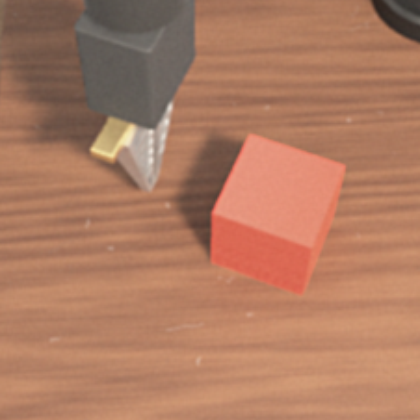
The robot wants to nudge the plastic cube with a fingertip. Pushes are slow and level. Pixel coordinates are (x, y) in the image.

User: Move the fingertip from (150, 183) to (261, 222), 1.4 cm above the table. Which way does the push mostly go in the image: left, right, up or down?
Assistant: right

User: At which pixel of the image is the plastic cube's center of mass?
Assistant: (276, 215)

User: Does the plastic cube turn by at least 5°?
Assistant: No
